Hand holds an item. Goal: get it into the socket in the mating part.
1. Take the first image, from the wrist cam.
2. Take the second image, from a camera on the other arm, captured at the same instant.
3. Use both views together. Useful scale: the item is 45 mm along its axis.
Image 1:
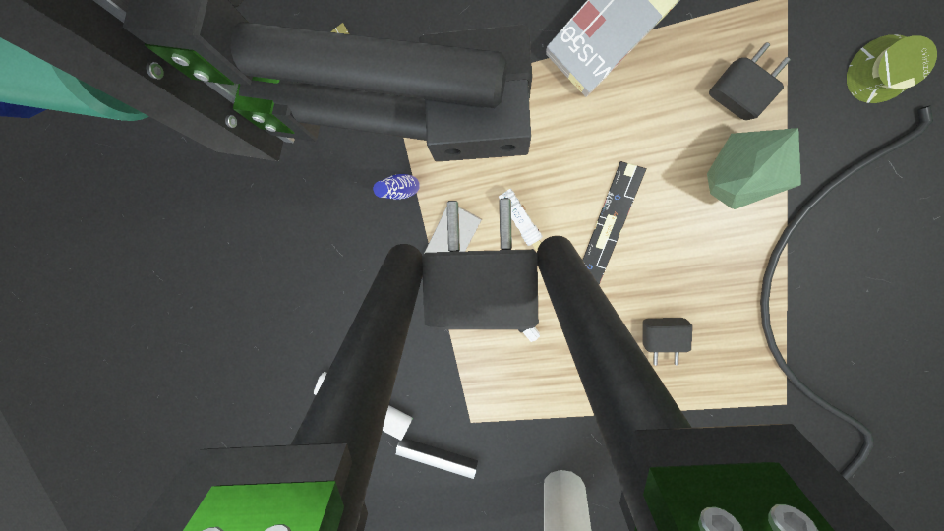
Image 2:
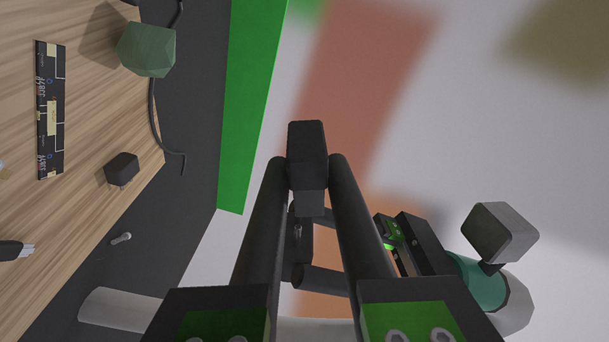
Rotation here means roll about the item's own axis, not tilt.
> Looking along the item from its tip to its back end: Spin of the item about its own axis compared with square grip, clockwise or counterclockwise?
clockwise
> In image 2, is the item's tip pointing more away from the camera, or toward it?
toward
